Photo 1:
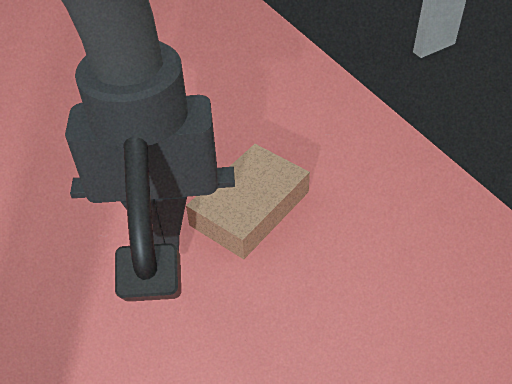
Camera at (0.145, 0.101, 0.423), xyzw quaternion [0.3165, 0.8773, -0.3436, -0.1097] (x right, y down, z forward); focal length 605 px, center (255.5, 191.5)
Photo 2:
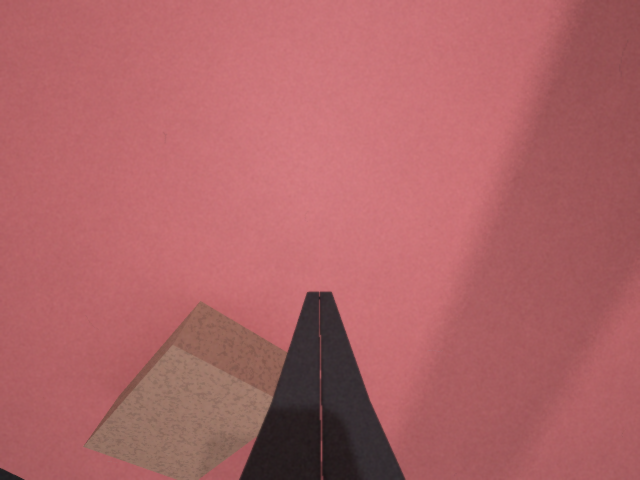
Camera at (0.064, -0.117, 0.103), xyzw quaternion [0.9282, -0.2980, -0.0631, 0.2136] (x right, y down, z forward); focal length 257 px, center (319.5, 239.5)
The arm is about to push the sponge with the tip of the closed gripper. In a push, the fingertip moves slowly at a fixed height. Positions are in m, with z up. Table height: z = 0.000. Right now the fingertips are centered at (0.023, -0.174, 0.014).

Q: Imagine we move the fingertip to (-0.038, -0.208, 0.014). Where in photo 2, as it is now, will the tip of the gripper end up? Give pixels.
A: (262, 392)

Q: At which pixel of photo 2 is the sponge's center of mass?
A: (195, 401)

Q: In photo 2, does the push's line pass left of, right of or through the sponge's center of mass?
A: Right of it

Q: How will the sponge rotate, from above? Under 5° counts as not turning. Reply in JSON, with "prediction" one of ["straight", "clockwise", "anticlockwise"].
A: {"prediction": "clockwise"}

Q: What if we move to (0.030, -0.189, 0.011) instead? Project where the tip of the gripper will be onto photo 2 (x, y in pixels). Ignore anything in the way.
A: (350, 307)

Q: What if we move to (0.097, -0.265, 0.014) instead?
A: (549, 347)

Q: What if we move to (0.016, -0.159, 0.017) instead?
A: (281, 286)
